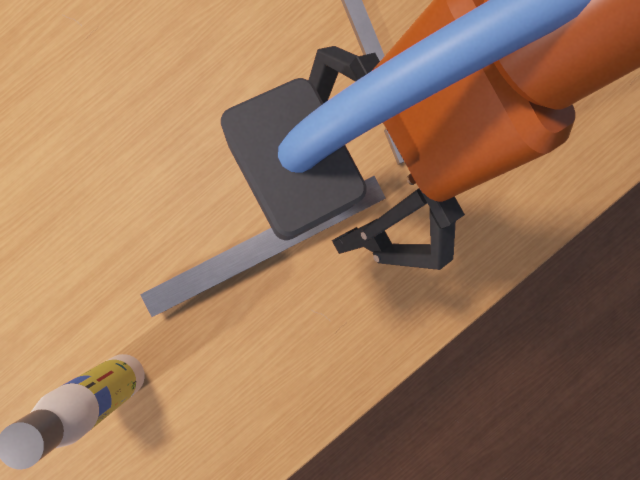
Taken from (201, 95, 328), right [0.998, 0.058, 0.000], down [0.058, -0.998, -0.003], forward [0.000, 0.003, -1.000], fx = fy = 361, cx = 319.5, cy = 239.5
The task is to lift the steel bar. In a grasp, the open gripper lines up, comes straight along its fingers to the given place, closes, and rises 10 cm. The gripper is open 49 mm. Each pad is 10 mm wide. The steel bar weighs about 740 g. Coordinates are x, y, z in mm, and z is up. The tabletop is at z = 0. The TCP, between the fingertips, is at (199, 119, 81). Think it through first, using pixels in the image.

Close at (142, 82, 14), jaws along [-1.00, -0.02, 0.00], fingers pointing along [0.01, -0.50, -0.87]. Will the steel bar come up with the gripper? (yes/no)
Open fingertips: (222, 250) and (279, 252)
Their height above the table: 14 mm
Way in: a finger hits the steel bar at (290, 243).
Answer: no
